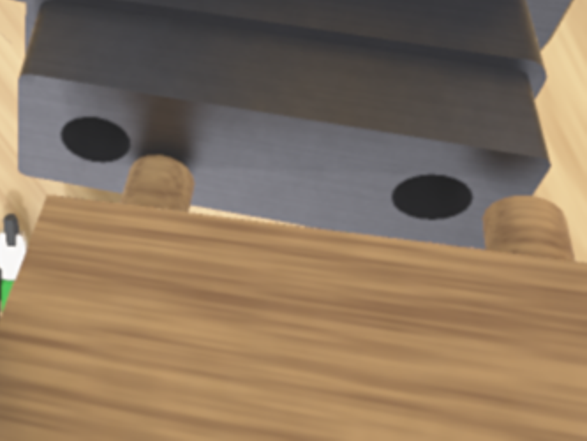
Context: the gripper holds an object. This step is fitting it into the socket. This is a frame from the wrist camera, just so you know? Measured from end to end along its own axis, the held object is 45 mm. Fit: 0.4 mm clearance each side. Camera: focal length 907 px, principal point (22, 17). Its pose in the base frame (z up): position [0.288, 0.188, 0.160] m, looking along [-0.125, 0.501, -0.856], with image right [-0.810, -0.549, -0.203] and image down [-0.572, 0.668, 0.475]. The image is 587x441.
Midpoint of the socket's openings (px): (258, 168)
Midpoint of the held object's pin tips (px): (331, 196)
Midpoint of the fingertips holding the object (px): (305, 334)
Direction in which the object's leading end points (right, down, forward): [0.30, -0.58, 0.76]
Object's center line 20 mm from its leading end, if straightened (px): (337, 345)
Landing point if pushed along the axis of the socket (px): (331, 178)

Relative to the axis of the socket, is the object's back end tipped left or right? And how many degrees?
Left, 4 deg

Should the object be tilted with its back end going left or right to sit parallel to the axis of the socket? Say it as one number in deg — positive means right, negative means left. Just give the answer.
4

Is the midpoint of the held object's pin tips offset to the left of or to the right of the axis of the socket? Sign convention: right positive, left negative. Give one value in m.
0.0088

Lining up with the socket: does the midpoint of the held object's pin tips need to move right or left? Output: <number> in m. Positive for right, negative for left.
-0.0088

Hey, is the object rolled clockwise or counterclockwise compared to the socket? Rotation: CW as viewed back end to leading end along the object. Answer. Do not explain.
Counterclockwise

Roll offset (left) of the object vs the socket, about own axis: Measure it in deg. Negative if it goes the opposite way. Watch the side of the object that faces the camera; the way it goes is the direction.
11

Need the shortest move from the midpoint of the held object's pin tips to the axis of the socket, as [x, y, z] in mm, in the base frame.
[7.5, 4.9, -0.1]

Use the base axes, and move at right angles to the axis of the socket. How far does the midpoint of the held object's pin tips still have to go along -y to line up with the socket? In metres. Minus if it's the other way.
-0.0049

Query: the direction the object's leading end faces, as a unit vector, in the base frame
[0.00, -0.17, -0.99]

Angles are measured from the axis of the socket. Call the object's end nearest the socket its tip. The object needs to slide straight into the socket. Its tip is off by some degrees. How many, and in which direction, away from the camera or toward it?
7 degrees, away from the camera.

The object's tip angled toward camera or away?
away

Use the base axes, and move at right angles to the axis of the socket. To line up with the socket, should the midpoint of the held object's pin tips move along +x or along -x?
+x

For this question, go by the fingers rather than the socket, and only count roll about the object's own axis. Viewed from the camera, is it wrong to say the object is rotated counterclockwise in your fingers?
No
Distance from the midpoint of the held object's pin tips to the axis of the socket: 0.0089 m
